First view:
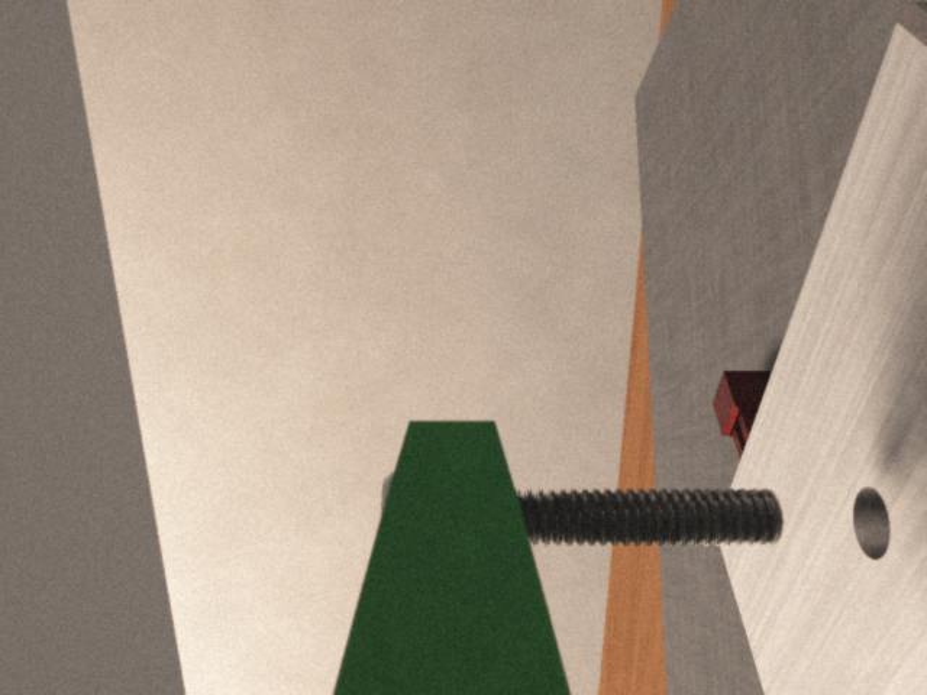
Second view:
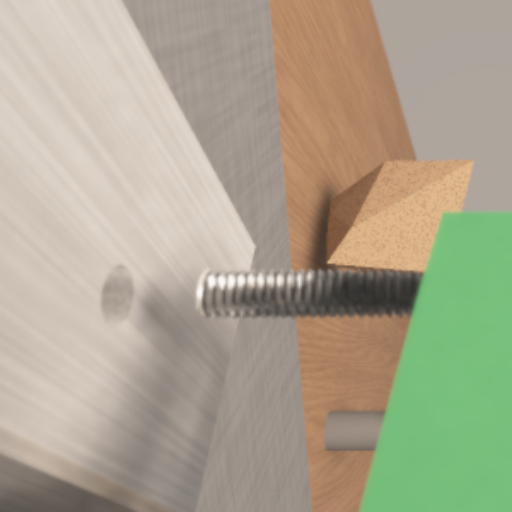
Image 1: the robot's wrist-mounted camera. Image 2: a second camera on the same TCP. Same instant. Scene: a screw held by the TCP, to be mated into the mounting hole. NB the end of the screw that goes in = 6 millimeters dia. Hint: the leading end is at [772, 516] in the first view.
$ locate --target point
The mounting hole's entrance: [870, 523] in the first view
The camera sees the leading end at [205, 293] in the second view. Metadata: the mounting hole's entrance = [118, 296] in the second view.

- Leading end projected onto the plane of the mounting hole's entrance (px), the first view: [870, 516]
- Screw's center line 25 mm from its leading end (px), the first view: [531, 517]

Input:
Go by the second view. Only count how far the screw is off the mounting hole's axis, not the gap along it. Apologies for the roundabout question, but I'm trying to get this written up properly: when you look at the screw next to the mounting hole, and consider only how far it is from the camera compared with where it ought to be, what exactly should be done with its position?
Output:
Move it closer to the camera

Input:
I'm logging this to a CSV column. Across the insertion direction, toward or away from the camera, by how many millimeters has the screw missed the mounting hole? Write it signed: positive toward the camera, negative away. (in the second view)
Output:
-0.6

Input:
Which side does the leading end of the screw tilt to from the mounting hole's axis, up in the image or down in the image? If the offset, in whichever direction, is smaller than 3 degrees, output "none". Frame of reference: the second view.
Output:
none
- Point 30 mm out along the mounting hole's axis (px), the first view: [582, 524]
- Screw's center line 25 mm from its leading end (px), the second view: [411, 293]
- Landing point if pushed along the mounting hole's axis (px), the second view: [120, 293]
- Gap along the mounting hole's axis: 10.2 mm
